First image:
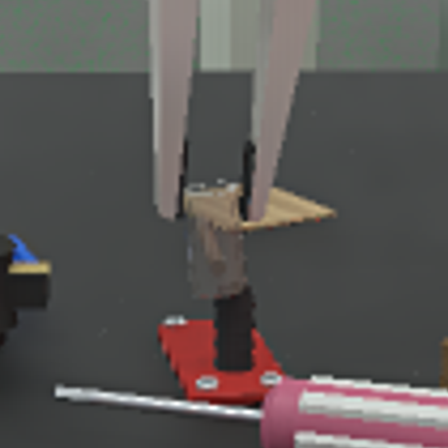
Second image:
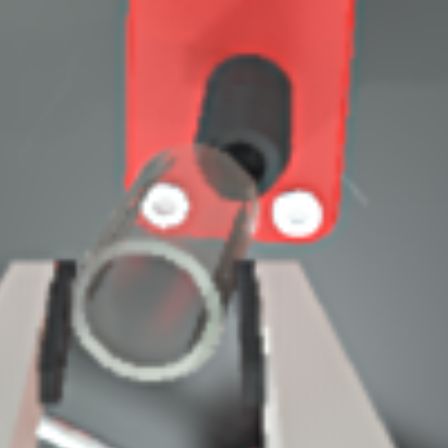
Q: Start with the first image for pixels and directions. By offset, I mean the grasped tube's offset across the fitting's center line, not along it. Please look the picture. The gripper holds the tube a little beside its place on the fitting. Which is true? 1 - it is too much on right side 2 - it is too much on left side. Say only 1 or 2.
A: 2
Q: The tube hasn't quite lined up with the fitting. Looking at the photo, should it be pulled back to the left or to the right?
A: It should be pulled back to the right.
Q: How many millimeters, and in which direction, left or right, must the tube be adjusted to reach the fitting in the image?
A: 4.0 mm, right
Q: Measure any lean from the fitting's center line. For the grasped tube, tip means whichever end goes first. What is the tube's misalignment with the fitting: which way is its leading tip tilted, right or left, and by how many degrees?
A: Right, 6 degrees
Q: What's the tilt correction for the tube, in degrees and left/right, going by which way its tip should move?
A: 6° left
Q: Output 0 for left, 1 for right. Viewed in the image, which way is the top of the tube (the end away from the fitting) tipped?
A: 0
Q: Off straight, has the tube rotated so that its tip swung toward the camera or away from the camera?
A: Toward the camera
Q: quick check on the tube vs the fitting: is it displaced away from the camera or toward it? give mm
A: toward the camera, 5.6 mm
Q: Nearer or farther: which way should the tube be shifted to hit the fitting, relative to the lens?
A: Farther
